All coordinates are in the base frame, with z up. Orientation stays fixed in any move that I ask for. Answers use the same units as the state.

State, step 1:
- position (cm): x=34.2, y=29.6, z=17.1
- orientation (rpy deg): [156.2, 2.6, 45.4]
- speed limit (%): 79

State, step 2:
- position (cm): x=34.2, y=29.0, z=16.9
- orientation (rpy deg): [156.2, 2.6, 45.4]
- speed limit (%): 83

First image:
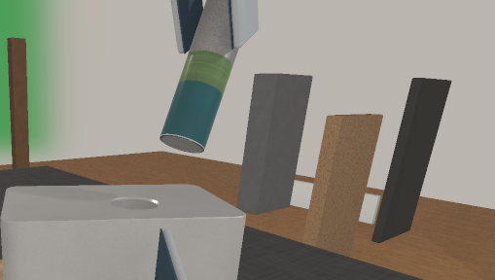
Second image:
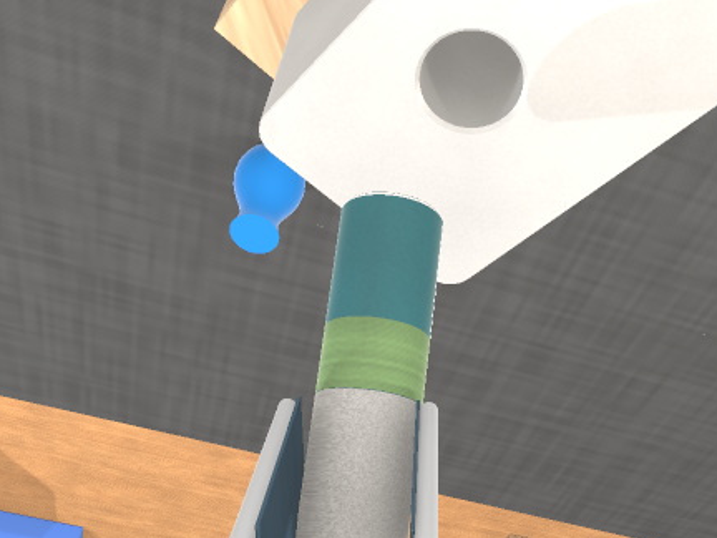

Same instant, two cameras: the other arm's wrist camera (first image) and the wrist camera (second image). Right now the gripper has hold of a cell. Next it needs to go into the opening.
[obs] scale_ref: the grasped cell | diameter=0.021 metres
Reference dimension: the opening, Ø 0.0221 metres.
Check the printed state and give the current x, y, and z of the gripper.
x=34.2, y=29.0, z=16.9
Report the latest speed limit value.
83%
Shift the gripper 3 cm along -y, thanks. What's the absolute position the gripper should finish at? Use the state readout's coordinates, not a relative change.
x=34.2, y=26.0, z=16.9
